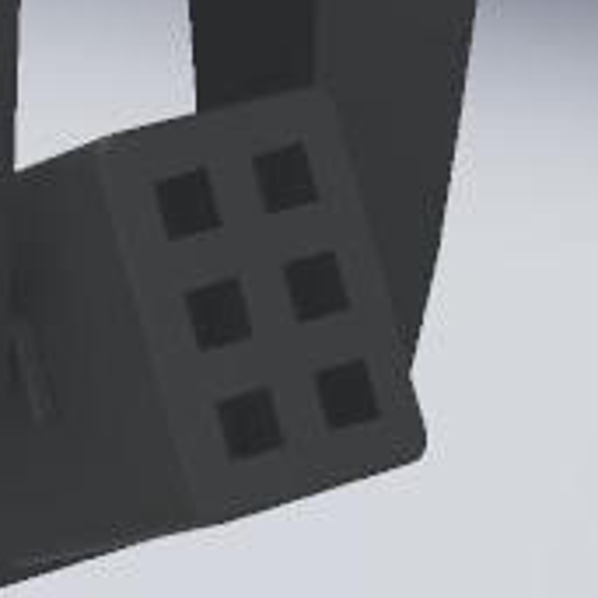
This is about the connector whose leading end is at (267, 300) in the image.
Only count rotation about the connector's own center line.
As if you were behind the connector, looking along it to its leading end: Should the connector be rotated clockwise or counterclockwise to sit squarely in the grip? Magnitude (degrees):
16 degrees counterclockwise

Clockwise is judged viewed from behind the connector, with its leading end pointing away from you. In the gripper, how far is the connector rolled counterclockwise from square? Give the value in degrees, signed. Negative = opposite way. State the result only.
-16

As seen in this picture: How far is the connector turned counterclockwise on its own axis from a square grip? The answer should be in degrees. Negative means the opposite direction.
+16

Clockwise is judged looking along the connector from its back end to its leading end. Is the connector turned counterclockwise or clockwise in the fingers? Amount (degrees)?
16 degrees clockwise
